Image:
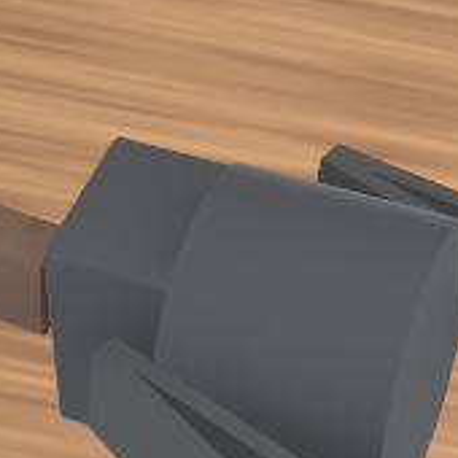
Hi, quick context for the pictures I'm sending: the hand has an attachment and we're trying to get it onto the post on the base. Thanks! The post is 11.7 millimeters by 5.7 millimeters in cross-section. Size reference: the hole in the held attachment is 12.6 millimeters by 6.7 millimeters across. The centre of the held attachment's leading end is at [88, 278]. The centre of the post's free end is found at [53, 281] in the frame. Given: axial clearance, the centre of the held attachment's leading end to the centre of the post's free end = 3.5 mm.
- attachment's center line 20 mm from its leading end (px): [295, 335]
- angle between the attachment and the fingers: 19°
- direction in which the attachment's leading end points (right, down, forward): [-0.93, -0.25, 0.26]
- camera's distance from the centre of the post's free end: 20.8 cm
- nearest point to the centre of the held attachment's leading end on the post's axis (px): [88, 293]
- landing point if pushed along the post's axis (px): [53, 266]
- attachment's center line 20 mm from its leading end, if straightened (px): [294, 348]

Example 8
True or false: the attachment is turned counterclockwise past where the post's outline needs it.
False

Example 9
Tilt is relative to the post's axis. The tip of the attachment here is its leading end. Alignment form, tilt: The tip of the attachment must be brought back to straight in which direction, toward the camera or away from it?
The tip must be brought back 4° toward the camera.

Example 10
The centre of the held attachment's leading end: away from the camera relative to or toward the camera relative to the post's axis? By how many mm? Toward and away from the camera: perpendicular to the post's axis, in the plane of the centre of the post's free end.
2 mm toward

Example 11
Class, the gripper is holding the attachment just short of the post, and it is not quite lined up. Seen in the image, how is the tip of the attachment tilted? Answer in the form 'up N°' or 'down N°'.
down 3°

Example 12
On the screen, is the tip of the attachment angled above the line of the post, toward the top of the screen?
No
